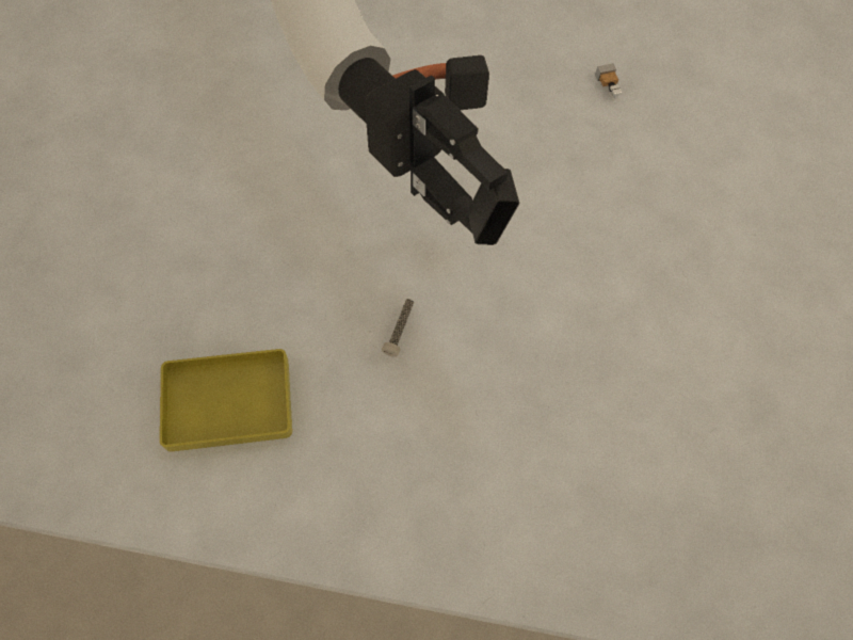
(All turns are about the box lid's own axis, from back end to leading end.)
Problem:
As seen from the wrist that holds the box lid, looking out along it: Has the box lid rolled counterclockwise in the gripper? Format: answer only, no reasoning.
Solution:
Yes
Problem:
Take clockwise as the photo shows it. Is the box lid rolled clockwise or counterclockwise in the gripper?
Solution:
Clockwise
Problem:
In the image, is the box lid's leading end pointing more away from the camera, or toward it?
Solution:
Toward
